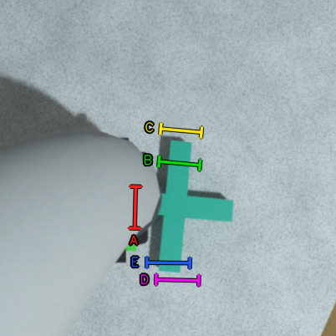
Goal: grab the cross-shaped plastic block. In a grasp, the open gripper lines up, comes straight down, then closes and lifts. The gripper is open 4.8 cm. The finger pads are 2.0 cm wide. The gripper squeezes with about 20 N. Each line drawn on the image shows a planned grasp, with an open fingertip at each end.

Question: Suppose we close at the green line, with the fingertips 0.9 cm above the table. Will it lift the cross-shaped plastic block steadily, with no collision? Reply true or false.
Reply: true
